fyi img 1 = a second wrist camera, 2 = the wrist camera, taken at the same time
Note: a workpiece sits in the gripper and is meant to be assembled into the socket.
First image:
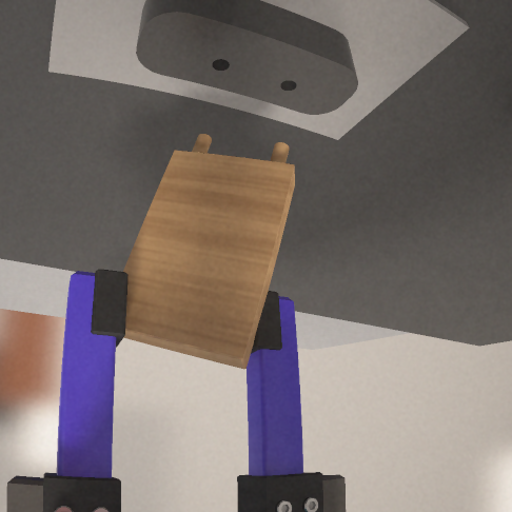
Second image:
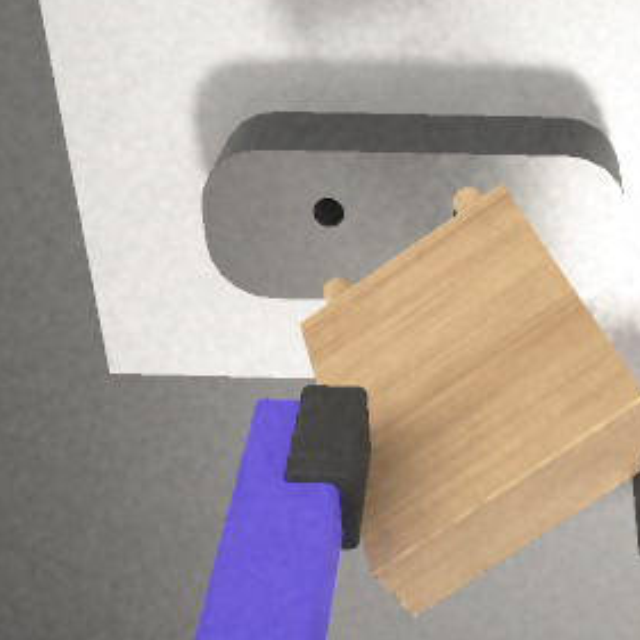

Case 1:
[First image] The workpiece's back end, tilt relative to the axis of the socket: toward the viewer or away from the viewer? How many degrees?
8° toward

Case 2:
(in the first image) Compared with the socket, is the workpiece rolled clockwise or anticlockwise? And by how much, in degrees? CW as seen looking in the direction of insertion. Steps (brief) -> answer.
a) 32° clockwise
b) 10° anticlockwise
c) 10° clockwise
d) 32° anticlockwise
Across its tip, its midline runs from (198, 136) to (289, 147)
Matched to the socket, that would run from (200, 120) to (283, 162)
So it's rolled about 32° anticlockwise
Answer: d

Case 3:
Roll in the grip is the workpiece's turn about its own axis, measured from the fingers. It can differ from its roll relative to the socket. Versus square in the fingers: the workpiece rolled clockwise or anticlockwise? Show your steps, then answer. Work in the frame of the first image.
Across its tip, its midline runs from (198, 136) to (289, 147)
Square in the fingers, that would run from (200, 120) to (283, 162)
So it's rolled about 32° anticlockwise
Answer: Anticlockwise

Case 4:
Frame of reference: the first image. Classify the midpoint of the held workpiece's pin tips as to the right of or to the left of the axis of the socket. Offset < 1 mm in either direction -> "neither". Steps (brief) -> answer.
Tip at (243, 141), socket at (255, 75)
Gap along the axis ≈ 26.1 mm
Pushed straight in, it lands at (241, 84)
Its miss has a component of 15.1 px to the left
Scale that way ≈ 2.81 px/mm
Offset = 15.1 / 2.81 = 5.4 mm
Answer: Left

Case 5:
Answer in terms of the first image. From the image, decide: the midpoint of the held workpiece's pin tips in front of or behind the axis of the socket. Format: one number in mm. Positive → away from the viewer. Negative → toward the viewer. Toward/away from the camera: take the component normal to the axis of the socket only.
4.6

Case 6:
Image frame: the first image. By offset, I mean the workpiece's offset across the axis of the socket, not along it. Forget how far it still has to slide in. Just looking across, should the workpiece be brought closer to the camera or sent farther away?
closer

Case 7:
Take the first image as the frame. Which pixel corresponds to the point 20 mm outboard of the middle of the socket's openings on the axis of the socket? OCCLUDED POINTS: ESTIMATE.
(258, 118)

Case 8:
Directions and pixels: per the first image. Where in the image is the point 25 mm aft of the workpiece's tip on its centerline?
(223, 200)

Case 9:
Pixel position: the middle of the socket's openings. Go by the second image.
(398, 214)

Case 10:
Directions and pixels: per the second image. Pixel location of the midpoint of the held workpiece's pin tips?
(401, 244)

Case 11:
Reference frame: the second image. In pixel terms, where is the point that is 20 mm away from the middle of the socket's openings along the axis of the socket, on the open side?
(389, 263)

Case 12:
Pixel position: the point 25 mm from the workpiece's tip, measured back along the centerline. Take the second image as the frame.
(435, 318)

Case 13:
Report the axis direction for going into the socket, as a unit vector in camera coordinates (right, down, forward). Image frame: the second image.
[0.04, -0.57, 0.82]

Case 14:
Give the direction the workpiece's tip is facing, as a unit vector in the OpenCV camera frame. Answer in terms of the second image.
[-0.25, -0.56, 0.79]

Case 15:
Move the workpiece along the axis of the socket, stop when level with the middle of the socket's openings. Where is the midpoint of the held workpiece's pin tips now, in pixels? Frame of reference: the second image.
(413, 182)

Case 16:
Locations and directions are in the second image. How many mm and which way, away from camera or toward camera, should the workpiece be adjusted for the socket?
6.9 mm away from the camera.
